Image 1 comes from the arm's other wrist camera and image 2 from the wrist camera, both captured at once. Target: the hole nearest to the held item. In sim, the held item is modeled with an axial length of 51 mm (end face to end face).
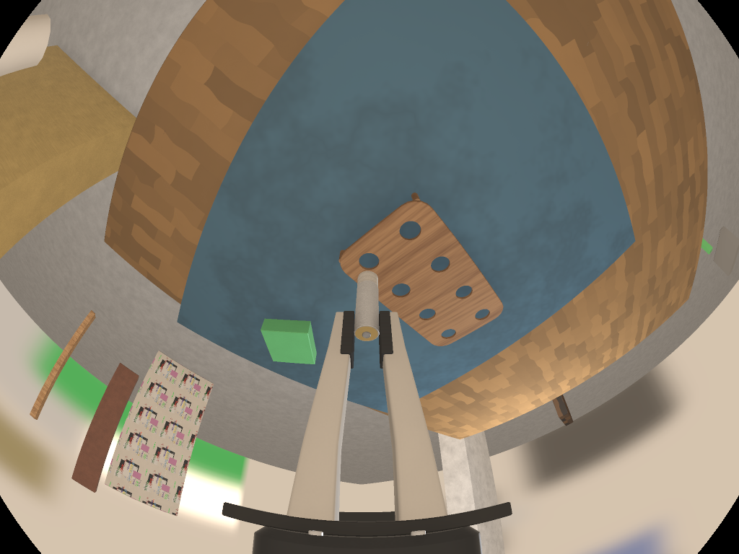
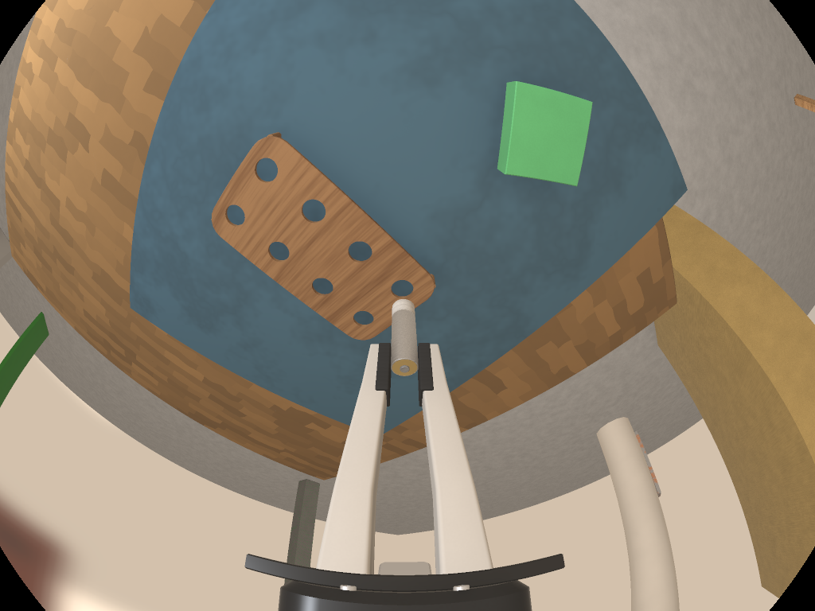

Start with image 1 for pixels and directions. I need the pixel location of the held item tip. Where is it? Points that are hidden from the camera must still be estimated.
[367, 278]
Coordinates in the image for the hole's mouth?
[369, 261]
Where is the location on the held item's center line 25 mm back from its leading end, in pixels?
[367, 303]
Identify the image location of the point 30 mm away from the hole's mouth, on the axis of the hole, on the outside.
[369, 287]
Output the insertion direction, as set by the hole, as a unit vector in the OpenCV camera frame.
[0.00, -0.62, 0.79]
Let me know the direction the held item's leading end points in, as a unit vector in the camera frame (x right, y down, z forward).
[0.01, -0.62, 0.78]
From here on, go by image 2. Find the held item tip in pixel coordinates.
[403, 307]
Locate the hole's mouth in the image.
[402, 289]
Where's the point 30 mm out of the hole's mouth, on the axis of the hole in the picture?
[402, 317]
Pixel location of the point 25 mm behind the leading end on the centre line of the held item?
[403, 334]
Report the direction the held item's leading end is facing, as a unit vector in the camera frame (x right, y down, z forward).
[-0.02, -0.61, 0.79]
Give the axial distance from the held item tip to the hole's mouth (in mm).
20.7
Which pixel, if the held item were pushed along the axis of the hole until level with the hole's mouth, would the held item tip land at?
[403, 289]
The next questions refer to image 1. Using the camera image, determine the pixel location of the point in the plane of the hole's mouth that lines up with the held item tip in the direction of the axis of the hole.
[367, 261]
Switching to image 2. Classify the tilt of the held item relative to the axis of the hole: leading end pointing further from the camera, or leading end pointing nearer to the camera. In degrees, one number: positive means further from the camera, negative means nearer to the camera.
0.3
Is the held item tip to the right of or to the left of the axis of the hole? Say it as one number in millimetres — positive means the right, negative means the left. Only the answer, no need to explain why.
0.8
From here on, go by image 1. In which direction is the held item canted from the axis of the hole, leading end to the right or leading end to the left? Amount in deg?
0.8 degrees right
